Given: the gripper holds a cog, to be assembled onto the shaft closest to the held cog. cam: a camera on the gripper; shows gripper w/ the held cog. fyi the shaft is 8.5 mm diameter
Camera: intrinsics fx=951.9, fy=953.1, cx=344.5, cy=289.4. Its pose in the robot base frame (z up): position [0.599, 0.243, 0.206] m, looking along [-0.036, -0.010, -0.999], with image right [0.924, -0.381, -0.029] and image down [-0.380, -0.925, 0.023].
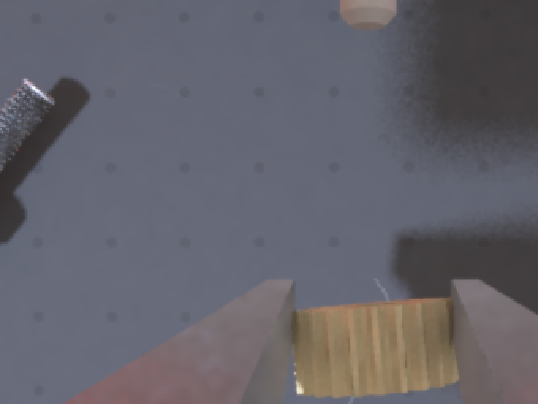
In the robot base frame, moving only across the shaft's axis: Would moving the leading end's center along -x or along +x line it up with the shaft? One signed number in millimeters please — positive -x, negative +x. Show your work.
Move right ≈ -0.5 mm, along [0.92, -0.38, 0.00]
Move farther from the camera ≈ -11.5 mm, along [0.00, 0.00, -1.00]
x: -0.5 × 0.92 + -11.5 × 0.0 = -0.5 mm
Answer: 0.5

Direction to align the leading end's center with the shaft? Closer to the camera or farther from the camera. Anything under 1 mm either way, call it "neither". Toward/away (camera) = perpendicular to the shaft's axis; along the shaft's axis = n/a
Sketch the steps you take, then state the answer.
Leading end at (370, 305), shaft at (368, 26)
Gap along the axis ≈ 43.1 mm
Pushed straight on, it lands at (371, 43)
Its miss has a component of 17.6 px farther from the camera
Scale that way ≈ 1.53 px/mm
Offset = 17.6 / 1.53 = 11.5 mm
Answer: Closer

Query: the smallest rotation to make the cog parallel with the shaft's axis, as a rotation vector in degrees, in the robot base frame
[0, 0, -5]

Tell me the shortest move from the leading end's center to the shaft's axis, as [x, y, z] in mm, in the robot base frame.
[-0.4, 0.2, 11.5]

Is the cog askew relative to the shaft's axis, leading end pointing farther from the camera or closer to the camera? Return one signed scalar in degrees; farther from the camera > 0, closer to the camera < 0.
0
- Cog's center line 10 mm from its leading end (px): (375, 364)
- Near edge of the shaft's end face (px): (368, 21)
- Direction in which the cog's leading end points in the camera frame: [-0.08, -1.00, -0.02]
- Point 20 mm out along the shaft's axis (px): (368, 157)
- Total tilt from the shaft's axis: 5°
